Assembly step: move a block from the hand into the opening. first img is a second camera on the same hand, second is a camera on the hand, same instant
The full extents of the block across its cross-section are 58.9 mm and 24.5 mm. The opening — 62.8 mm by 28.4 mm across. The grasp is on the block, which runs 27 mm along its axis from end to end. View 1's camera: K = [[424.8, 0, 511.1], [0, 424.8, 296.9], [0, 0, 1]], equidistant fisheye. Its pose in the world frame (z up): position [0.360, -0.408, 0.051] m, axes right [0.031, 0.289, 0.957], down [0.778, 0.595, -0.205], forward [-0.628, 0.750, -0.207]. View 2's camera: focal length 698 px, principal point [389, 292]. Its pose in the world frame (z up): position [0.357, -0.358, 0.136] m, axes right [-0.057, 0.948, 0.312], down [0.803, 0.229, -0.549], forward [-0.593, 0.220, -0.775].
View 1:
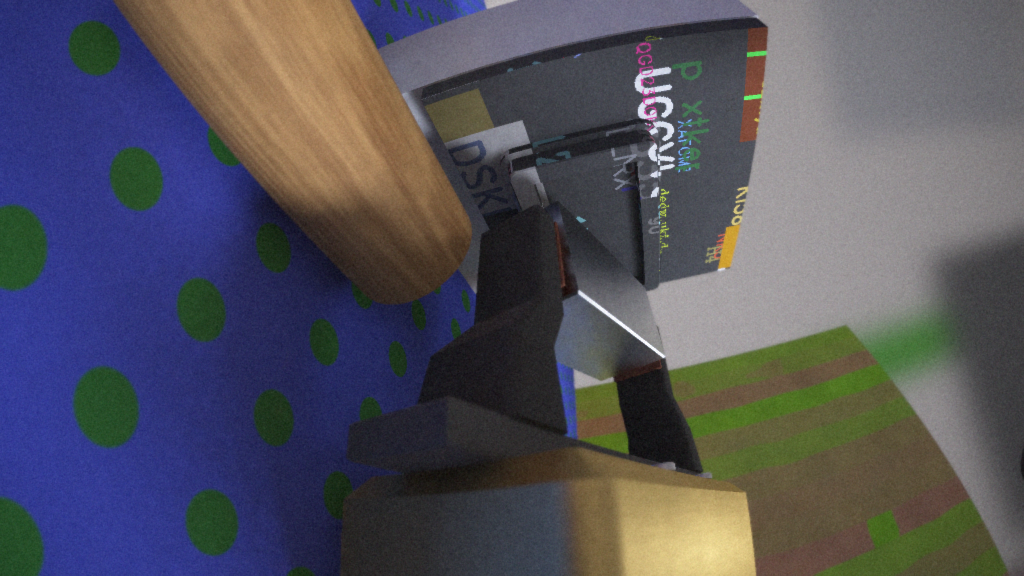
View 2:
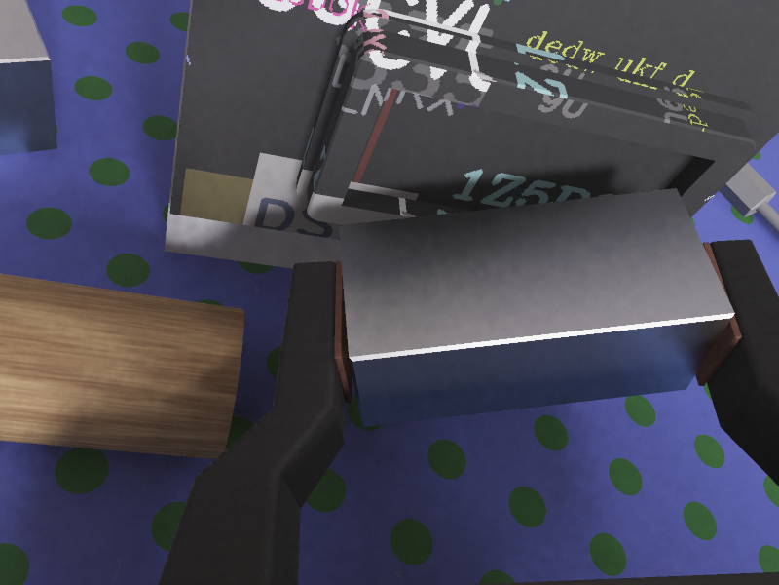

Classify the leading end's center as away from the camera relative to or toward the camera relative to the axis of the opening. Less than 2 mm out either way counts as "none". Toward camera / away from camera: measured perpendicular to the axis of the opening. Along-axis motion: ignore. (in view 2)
away
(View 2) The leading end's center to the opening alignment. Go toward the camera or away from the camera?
toward
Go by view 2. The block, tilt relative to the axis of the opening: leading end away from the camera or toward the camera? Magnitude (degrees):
away, 1 degree
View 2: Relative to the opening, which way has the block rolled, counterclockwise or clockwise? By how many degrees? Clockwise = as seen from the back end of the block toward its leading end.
counterclockwise, 21 degrees
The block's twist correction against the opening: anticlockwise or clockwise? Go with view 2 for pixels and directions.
The twist correction is clockwise.
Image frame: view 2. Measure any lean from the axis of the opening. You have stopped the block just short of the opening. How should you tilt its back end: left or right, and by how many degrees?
Left, 2°
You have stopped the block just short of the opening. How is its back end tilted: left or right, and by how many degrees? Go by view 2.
Right, 2°
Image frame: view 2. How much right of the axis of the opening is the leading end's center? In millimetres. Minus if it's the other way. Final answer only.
-6.7
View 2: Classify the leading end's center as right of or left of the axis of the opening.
left
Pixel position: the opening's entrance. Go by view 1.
[600, 242]
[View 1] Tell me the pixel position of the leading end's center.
[574, 267]
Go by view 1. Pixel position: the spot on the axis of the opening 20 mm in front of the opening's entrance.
[612, 295]
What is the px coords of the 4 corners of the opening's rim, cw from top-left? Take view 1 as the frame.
[533, 184], [637, 161], [645, 284], [573, 299]
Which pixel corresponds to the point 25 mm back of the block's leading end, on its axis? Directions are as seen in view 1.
[591, 341]
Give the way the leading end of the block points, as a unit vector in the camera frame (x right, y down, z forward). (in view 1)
[-0.11, -0.85, 0.51]
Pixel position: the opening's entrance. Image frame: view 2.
[525, 183]
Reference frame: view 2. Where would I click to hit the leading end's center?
[502, 249]
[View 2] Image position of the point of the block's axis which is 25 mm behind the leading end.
[531, 365]
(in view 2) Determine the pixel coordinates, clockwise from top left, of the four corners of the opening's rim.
[388, 87], [715, 160], [626, 253], [341, 205]
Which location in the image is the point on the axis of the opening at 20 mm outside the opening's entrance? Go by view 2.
[546, 271]
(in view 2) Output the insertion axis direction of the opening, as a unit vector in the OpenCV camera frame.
[-0.06, -0.83, 0.56]
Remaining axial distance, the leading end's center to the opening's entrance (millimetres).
8.6 mm
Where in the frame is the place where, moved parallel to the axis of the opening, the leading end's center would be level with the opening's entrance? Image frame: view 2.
[495, 214]
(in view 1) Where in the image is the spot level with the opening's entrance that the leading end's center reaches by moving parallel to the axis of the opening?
[570, 245]
